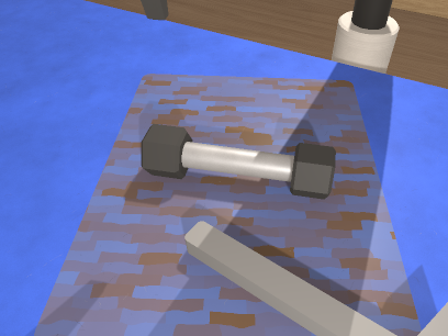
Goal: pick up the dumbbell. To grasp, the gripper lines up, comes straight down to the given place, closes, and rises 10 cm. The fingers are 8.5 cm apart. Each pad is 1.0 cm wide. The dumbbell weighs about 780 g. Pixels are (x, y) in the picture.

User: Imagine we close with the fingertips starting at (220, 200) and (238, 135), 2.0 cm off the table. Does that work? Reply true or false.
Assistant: true
